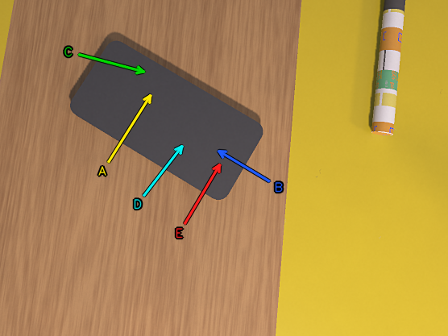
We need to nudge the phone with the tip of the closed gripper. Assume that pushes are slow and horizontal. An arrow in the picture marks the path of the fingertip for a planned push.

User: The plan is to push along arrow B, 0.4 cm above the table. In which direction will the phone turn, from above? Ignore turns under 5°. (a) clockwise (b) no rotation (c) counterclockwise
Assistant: b
